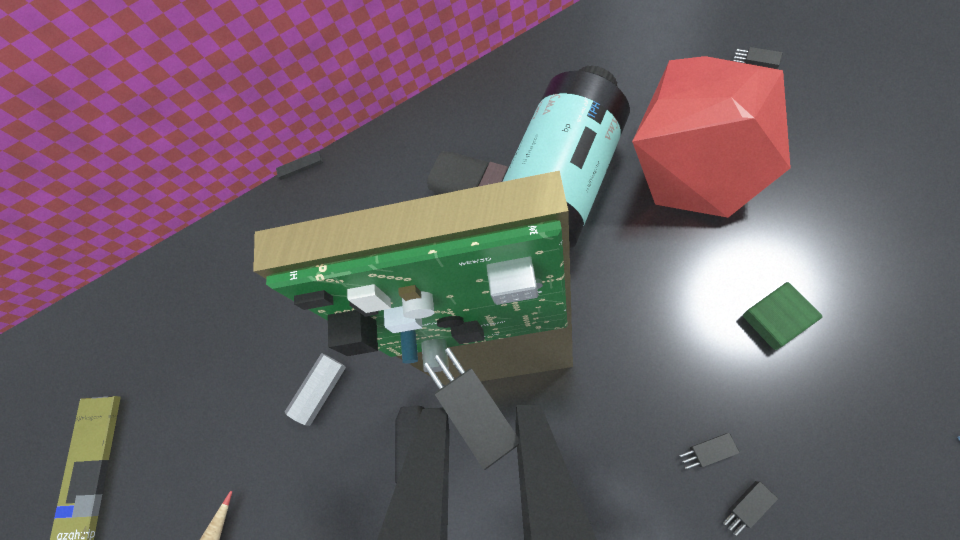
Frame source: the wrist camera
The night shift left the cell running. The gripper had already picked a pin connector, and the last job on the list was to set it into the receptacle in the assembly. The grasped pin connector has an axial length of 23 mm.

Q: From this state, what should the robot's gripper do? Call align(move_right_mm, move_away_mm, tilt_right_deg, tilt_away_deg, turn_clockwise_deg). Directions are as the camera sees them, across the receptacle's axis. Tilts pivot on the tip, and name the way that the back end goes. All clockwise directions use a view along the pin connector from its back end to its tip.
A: align(17.2, -3.4, -27, -8, -10)
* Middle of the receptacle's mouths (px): (515, 297)
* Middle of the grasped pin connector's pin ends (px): (436, 356)
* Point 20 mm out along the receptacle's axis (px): (531, 397)
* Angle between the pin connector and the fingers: 50 degrees
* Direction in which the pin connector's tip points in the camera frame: [-0.57, -0.80, 0.20]
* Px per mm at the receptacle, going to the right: 4.9
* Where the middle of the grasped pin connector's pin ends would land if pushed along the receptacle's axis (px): (432, 313)
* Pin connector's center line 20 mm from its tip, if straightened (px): (447, 462)
